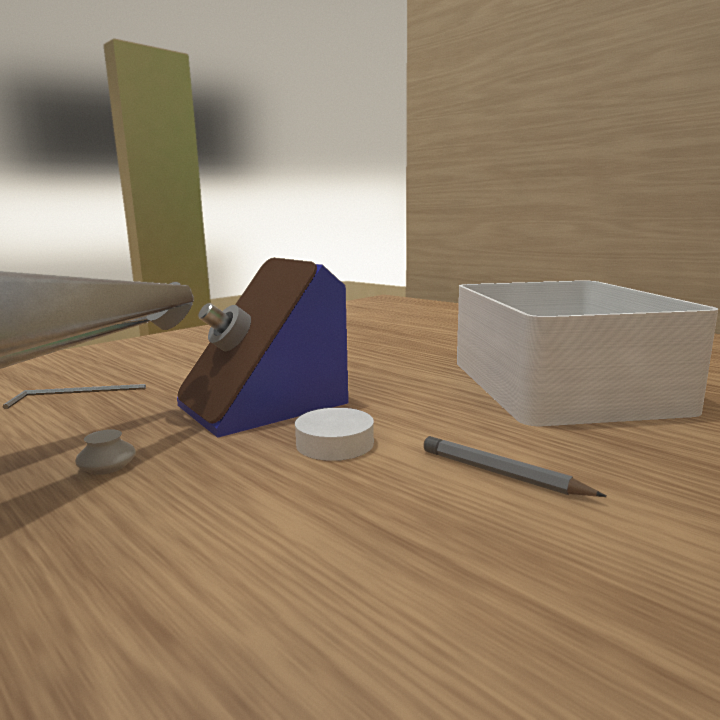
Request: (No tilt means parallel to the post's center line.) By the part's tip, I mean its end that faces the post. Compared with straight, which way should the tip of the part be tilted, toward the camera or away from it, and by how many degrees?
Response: Toward the camera, 5°
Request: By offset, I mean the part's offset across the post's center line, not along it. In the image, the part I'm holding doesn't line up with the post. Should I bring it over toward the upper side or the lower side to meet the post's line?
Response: upper
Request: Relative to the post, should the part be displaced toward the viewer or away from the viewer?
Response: Toward the viewer
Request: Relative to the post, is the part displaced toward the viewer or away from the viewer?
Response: Away from the viewer
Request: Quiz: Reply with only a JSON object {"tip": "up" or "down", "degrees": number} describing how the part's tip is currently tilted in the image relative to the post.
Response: {"tip": "down", "degrees": 3}
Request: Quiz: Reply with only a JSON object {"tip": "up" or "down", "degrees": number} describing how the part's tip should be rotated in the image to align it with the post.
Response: {"tip": "up", "degrees": 3}
